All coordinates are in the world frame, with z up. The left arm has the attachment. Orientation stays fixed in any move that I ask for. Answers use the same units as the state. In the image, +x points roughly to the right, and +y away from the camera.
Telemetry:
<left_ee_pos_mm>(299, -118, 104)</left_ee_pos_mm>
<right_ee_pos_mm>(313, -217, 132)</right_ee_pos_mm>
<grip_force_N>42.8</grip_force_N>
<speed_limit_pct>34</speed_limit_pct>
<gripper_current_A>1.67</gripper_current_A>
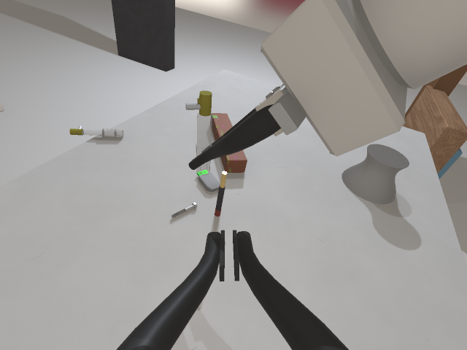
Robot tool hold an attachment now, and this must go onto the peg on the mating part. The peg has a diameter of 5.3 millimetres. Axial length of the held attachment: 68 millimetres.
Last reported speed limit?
34%
